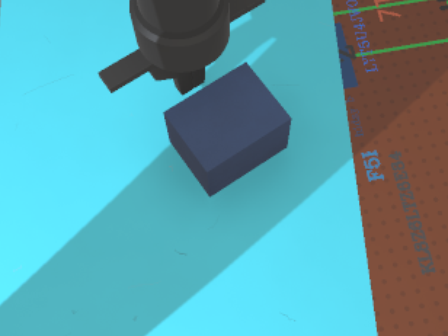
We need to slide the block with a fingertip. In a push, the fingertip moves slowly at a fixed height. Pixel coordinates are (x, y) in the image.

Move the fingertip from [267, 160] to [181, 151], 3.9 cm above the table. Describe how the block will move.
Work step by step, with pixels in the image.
In the image, it goes mostly left.
The center of mass is at [227, 130]. Projected to the push's height, it's at [227, 119].
The push's line passes below the center of mass.
Pushing left, below the center of mass, turns it clockwise.
Answer: It slides, and turns clockwise by about 30° (seen from above).
